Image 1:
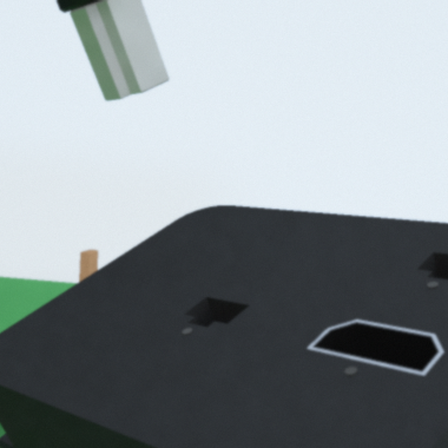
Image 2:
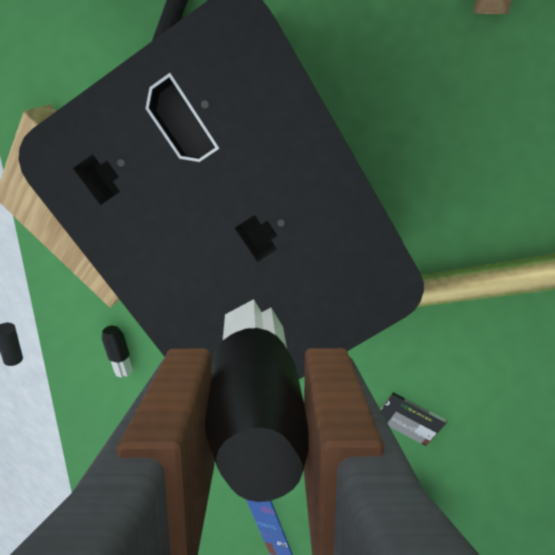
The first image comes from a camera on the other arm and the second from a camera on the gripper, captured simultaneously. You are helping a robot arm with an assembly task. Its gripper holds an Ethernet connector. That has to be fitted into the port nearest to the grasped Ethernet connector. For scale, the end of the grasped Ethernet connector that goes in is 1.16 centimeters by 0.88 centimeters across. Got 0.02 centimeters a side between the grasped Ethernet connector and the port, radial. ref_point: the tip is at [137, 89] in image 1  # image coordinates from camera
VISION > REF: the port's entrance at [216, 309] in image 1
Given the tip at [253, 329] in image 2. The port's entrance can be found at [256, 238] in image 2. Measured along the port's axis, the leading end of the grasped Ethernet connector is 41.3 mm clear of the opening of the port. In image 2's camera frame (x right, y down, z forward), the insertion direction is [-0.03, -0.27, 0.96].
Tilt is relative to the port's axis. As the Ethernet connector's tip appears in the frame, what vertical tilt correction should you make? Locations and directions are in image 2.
Tip tilted down

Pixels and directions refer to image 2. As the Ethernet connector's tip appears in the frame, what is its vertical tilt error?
Tip tilted up
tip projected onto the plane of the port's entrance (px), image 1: [202, 289]

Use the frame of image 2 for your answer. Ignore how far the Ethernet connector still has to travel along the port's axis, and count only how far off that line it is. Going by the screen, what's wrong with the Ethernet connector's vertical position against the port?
It's low

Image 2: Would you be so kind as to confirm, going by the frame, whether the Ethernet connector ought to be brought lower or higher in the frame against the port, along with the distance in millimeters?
Higher, 10.8 mm

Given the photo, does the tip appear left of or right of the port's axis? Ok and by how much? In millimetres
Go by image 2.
0.2 mm right
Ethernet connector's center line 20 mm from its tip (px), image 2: [256, 381]

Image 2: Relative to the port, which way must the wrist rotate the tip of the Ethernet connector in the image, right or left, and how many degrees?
Right, 3 degrees

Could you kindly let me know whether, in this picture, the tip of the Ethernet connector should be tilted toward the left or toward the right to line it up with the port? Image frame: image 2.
The tip should be tilted toward the right.
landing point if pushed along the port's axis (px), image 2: [257, 275]
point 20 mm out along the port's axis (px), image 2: [254, 254]

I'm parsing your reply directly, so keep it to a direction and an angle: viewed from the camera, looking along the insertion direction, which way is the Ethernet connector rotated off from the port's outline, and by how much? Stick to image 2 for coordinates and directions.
clockwise 4°

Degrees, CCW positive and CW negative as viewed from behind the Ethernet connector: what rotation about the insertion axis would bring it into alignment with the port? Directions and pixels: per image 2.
4°
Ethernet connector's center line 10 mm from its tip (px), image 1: [114, 31]

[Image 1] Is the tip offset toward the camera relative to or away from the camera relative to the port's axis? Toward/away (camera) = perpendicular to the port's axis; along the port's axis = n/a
away

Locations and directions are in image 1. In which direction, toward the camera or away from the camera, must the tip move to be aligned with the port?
toward

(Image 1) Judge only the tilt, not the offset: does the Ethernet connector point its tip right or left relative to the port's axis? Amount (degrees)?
3° right
